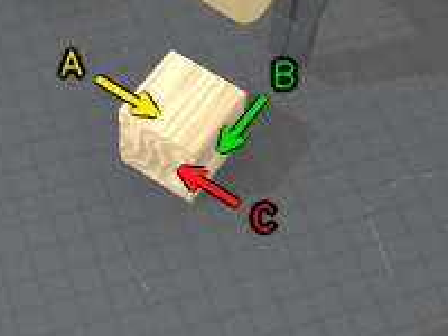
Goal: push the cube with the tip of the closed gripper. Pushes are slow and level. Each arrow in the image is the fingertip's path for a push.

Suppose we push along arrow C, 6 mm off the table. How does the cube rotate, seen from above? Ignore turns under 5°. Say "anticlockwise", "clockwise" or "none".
clockwise
